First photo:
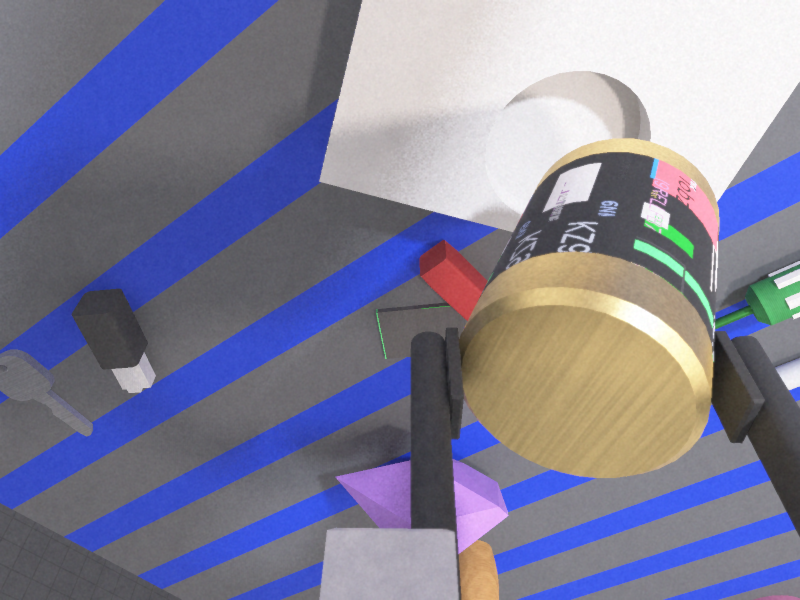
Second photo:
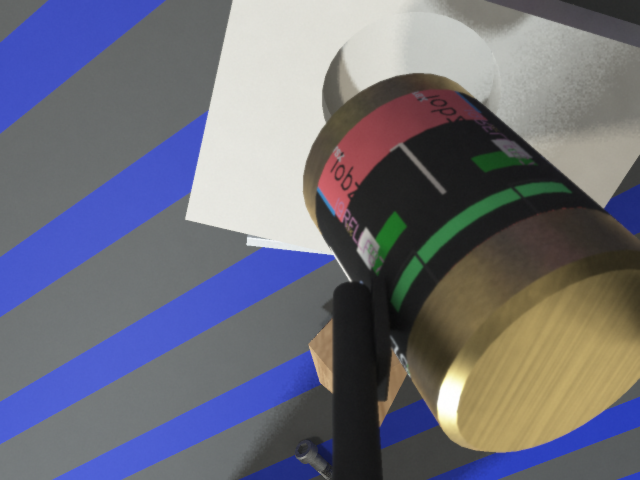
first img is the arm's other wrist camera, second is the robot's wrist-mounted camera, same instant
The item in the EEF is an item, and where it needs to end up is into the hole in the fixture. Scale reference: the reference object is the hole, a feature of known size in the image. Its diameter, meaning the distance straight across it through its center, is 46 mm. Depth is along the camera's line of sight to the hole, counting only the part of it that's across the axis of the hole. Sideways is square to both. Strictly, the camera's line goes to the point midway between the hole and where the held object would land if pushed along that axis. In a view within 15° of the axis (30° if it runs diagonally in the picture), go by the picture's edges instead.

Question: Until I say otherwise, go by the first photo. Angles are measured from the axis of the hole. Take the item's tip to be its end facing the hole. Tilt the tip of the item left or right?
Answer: Left
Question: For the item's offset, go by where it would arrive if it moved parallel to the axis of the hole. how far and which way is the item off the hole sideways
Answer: 5 mm right
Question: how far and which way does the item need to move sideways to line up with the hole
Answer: 5 mm left
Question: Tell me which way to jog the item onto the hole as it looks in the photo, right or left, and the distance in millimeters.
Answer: Left, 5 millimeters
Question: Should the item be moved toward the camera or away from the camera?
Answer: toward the camera
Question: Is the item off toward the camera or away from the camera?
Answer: away from the camera
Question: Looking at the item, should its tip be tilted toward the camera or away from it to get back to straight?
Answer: toward
